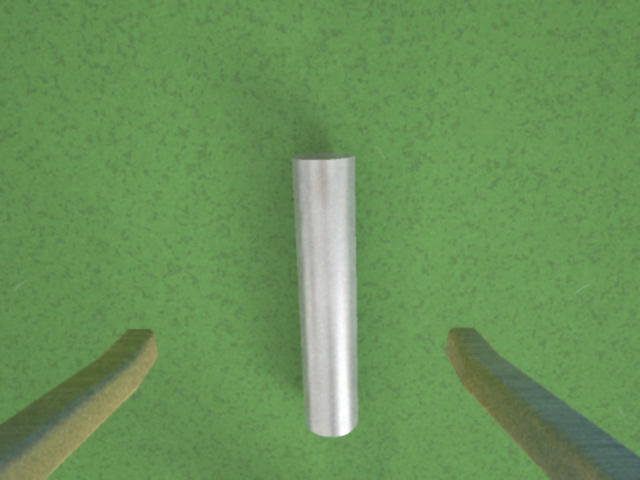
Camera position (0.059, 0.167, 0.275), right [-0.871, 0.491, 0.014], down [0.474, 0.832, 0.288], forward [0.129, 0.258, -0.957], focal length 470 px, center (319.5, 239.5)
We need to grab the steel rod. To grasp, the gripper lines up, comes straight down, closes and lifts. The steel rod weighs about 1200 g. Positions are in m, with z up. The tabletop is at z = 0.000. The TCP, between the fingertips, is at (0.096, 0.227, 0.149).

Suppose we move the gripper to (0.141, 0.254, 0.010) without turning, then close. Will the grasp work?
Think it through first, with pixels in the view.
Open fingertips: (194, 297) and (337, 296)
Their height above the table: 0.010 m
Way in: a finger hits the steel rod at (340, 318).
Answer: No

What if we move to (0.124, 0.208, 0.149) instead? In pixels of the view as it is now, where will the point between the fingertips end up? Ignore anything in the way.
(191, 337)

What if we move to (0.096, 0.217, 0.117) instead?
(290, 278)

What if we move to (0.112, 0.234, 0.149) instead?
(271, 384)

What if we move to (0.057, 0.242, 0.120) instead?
(421, 287)

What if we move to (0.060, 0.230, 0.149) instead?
(416, 298)

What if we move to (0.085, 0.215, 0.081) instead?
(315, 233)

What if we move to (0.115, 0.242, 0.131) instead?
(279, 377)

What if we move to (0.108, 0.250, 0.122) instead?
(308, 369)
